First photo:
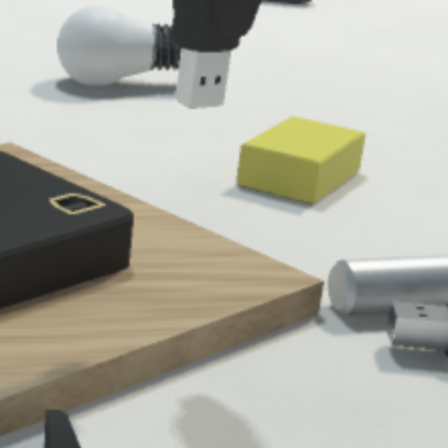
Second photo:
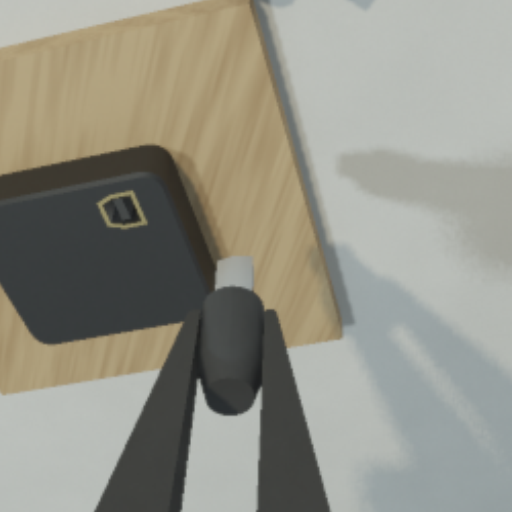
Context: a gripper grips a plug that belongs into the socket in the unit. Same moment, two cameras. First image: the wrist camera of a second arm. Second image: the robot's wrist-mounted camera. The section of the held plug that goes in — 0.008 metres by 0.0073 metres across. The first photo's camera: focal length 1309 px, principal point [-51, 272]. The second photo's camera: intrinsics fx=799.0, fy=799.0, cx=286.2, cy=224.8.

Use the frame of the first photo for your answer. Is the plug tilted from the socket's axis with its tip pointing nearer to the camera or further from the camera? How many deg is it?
0 deg
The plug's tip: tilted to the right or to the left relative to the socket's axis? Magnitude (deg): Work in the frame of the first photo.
1 deg left
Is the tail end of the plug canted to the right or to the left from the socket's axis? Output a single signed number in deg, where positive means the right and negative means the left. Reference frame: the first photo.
+1
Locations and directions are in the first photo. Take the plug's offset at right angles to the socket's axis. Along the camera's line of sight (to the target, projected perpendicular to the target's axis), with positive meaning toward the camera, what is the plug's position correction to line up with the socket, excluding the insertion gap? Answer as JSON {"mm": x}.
{"mm": -20.5}
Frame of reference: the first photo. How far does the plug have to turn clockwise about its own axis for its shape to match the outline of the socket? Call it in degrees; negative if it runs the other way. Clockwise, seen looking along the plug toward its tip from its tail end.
-14
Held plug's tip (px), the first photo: [196, 102]
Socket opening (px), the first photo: [74, 203]
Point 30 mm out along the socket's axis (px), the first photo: [84, 76]
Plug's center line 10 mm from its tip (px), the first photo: [203, 54]
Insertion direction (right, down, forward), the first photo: [-0.03, 0.91, 0.42]
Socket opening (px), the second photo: [121, 211]
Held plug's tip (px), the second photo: [235, 270]
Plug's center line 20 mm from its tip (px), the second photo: [232, 340]
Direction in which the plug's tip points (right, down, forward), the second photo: [-0.02, -0.61, 0.80]
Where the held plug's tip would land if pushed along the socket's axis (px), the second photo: [242, 180]
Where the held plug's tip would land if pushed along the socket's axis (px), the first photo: [179, 247]
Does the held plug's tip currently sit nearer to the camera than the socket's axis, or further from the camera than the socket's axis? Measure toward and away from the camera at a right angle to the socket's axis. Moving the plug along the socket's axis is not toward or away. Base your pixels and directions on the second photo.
Nearer
